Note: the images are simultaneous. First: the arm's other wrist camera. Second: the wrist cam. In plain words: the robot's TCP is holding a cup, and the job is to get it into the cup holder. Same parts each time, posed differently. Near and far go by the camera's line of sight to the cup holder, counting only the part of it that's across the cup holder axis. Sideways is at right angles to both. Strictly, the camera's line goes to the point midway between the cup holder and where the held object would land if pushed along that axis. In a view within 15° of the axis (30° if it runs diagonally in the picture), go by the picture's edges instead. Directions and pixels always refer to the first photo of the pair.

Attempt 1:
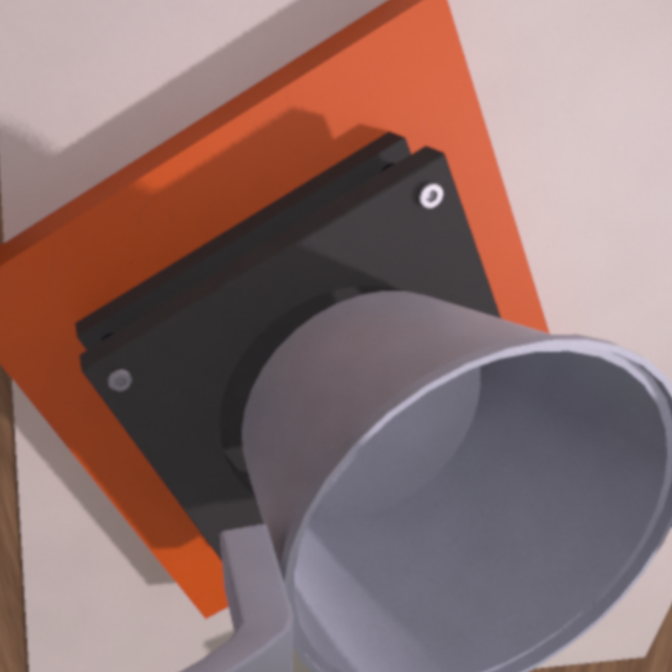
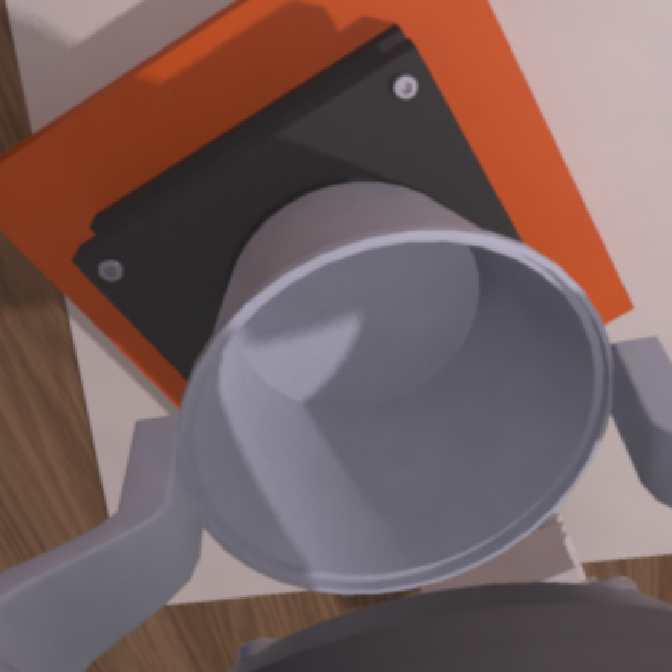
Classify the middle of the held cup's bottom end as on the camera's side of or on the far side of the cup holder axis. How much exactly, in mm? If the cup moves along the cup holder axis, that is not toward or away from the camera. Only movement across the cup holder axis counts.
Camera's side, 3.6 mm
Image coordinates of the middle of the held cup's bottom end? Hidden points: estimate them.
(365, 414)
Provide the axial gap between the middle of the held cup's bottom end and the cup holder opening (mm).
9.9 mm

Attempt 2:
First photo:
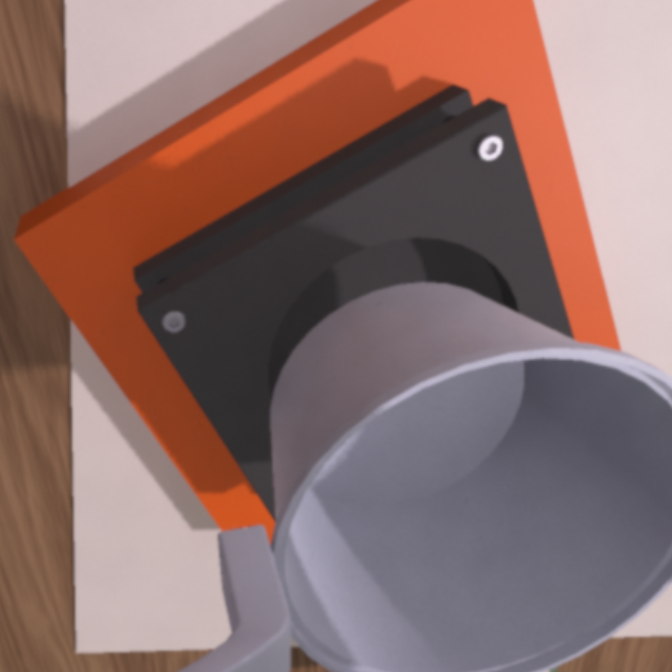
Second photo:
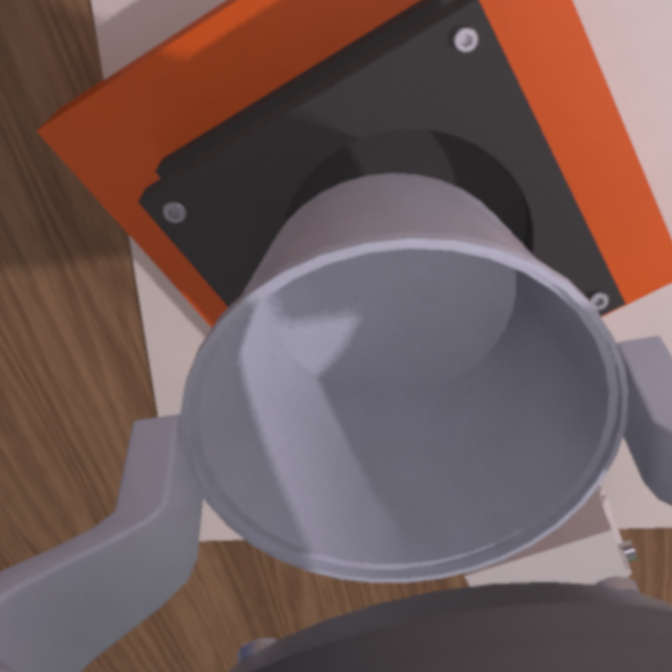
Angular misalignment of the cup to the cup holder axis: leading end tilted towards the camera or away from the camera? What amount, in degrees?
0°
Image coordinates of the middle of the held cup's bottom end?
(398, 404)
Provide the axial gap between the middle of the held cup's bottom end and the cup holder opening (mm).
16.5 mm

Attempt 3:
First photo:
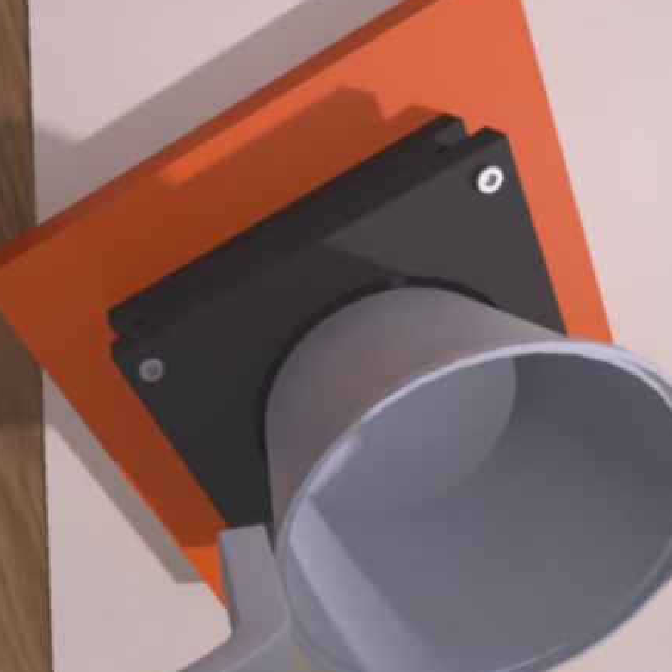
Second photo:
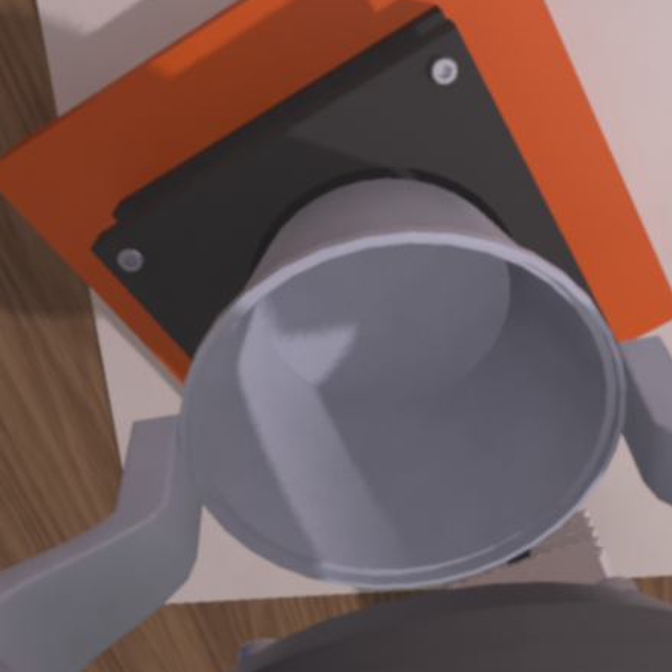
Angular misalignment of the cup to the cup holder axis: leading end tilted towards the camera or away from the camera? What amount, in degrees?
0°
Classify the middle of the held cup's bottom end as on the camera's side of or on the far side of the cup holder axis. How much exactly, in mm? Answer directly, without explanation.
0.0 mm
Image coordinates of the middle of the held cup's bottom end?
(392, 410)
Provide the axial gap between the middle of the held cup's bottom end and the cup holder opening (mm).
1.2 mm

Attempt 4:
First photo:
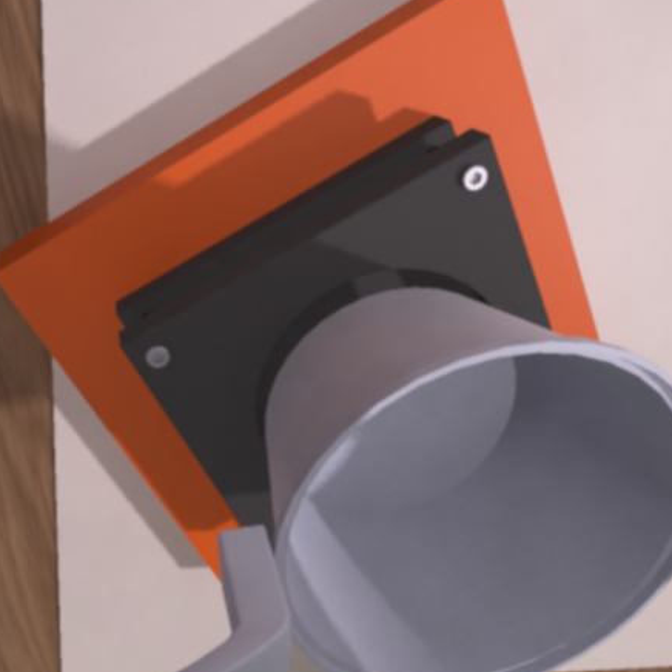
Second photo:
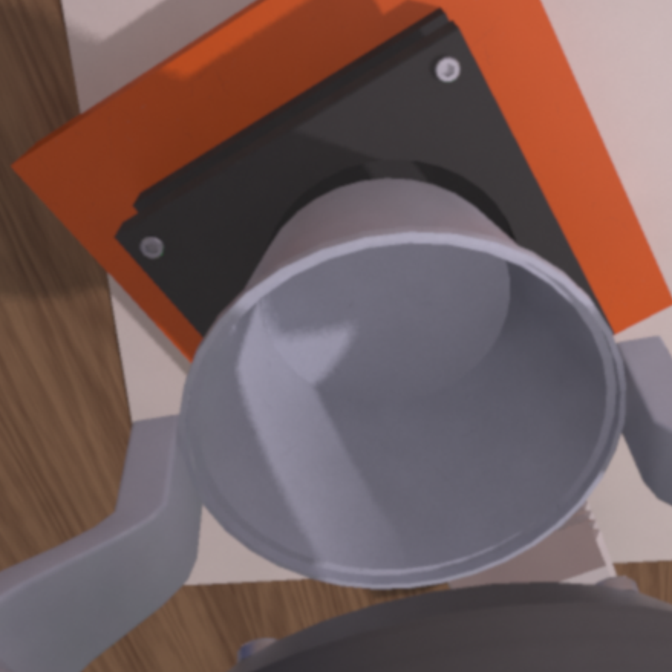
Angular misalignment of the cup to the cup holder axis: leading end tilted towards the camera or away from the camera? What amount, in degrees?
0°
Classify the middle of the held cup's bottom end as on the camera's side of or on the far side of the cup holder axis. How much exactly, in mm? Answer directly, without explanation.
Camera's side, 2.5 mm
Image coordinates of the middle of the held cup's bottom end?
(392, 410)
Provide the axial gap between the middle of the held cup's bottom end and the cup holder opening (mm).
10.1 mm

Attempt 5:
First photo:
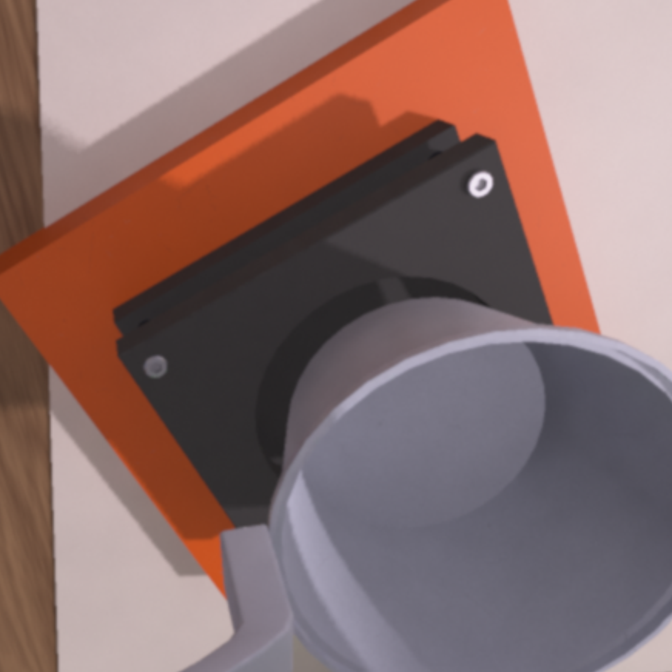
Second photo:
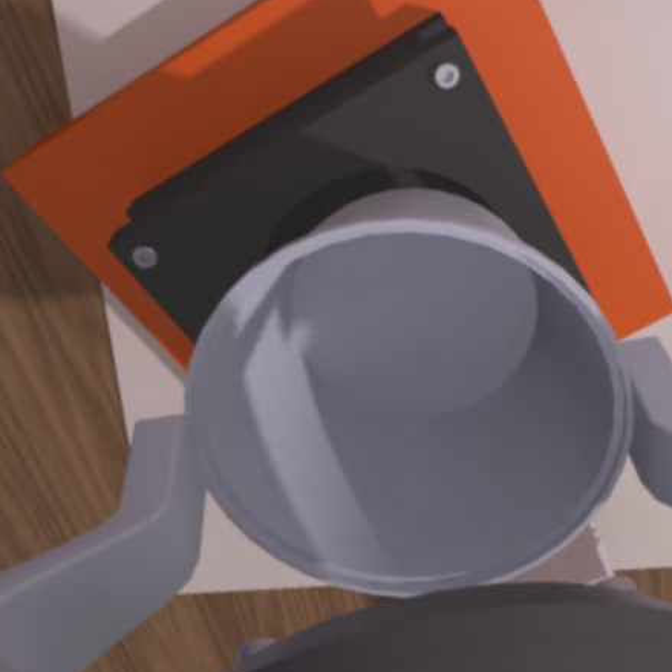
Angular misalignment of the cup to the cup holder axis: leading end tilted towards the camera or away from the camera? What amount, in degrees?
Away, 8°
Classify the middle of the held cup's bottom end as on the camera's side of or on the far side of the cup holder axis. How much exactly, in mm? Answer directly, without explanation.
Far side, 3.1 mm
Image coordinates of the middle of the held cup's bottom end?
(416, 421)
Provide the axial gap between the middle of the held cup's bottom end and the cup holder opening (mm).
7.0 mm

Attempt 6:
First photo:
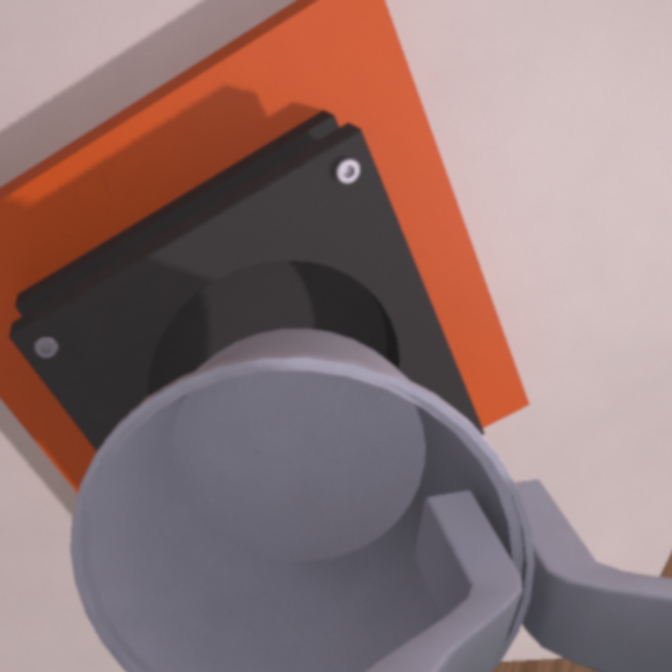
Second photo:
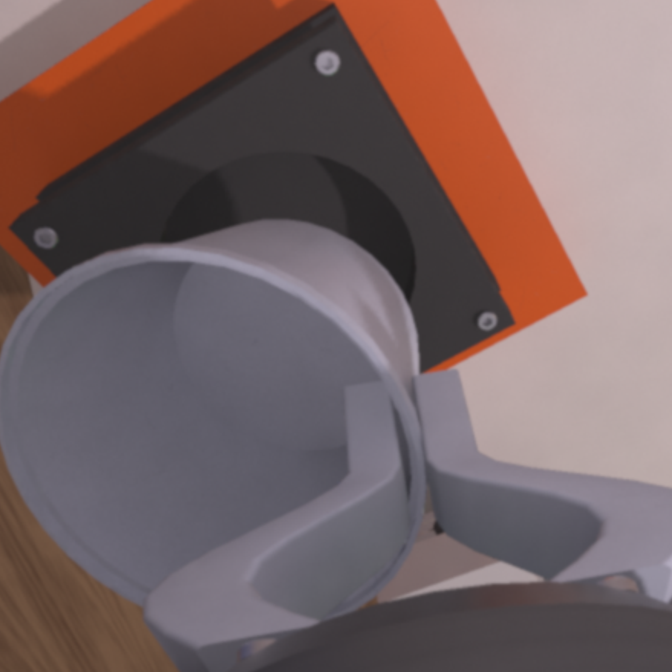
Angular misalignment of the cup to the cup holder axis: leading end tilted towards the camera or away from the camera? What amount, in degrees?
Away, 14°
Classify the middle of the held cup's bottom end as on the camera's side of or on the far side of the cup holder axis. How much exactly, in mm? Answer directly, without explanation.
Far side, 6.1 mm
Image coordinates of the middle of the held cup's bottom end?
(295, 453)
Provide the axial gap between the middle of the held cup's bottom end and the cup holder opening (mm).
18.1 mm
